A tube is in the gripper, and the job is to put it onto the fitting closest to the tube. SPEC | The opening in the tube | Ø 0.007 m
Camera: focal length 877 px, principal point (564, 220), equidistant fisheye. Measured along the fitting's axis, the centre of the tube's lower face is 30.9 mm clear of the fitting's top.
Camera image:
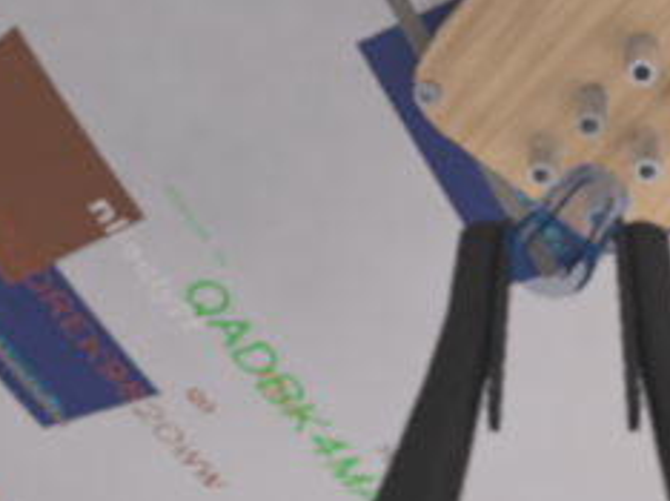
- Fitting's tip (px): (589, 126)
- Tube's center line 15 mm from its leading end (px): (569, 229)
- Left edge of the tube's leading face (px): (553, 193)
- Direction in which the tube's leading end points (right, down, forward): [0.23, -0.29, 0.93]
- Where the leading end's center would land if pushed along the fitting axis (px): (601, 110)
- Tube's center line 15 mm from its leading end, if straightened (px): (584, 258)
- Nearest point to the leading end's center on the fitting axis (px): (577, 218)

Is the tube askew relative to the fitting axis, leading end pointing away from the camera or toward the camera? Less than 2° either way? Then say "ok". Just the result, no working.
Away

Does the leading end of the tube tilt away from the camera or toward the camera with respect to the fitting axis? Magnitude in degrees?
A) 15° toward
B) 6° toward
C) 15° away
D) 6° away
C

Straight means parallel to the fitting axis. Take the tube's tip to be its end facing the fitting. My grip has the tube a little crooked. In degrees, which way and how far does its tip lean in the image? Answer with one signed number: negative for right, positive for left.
-10°

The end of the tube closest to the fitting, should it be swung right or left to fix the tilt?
It should be swung left.

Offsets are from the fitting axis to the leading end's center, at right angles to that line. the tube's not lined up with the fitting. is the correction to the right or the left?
to the left

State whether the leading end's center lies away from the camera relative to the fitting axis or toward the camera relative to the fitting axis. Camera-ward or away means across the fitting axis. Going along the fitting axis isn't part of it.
Toward

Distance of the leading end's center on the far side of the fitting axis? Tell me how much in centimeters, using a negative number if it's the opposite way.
-0.36
